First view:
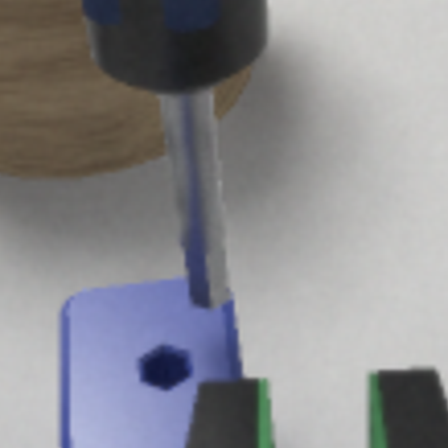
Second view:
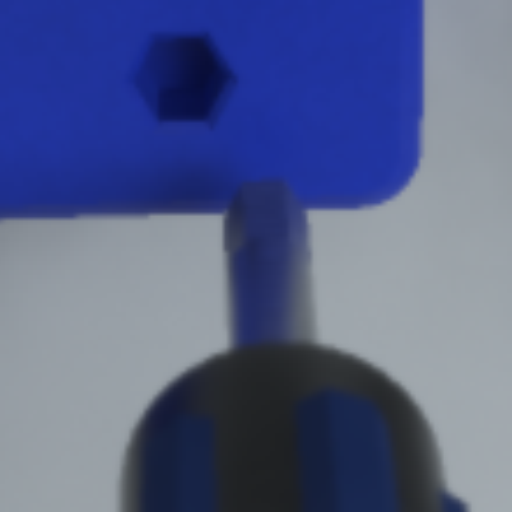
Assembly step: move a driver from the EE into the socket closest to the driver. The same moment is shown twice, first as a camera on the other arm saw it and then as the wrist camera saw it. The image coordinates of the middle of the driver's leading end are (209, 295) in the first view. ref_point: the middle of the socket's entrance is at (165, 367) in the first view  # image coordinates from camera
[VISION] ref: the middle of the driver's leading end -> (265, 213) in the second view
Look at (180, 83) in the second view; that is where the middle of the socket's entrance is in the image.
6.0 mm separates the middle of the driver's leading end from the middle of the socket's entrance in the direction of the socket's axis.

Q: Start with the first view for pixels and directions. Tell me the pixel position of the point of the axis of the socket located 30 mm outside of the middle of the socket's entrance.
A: (132, 184)
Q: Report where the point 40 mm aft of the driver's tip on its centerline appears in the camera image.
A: (177, 18)
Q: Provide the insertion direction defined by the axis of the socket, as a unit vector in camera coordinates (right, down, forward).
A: [0.02, 0.63, 0.78]
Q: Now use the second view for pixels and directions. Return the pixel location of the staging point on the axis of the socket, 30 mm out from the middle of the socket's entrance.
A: (179, 275)
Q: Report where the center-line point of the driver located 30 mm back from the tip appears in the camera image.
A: (278, 426)
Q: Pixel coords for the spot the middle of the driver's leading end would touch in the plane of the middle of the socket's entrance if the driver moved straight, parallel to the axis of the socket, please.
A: (263, 177)
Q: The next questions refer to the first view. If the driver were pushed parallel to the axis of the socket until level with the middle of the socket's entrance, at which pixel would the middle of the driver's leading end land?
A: (213, 328)
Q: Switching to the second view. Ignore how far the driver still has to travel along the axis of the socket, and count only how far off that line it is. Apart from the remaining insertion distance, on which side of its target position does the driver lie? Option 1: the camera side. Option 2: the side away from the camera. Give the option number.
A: 2
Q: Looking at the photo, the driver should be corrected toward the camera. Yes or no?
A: Yes
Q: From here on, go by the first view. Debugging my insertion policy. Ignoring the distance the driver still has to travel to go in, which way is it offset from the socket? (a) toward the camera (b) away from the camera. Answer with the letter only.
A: b
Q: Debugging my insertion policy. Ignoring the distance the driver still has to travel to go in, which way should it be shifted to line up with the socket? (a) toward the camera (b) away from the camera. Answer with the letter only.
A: a
